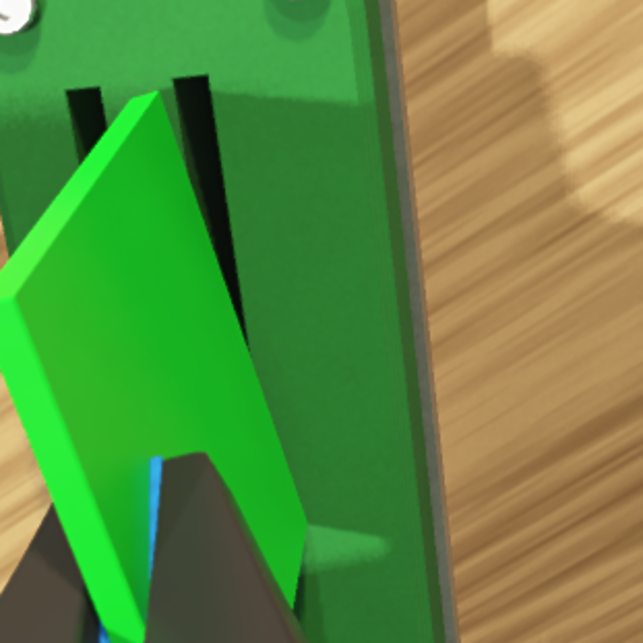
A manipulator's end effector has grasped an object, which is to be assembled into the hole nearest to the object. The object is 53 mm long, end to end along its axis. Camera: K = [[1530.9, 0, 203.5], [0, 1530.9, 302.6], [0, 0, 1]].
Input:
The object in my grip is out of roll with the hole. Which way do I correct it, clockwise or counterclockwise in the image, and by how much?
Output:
Clockwise, by 10°.

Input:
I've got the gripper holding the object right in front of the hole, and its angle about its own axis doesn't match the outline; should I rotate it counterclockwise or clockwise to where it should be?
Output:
Rotate it 10° clockwise.

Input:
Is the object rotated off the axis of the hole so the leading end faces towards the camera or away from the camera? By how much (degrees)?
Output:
0°

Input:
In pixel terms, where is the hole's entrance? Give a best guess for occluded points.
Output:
(225, 313)

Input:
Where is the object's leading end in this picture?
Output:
(223, 320)

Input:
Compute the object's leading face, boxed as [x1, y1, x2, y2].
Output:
[131, 90, 307, 527]

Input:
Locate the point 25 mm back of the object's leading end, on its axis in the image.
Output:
(183, 433)

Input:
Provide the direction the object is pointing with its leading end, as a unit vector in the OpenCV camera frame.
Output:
[0.15, -0.37, 0.92]

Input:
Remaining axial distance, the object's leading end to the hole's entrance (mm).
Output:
1 mm

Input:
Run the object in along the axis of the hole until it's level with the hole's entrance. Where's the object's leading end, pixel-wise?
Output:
(225, 314)

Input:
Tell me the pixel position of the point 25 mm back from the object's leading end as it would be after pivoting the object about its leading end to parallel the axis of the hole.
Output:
(183, 433)
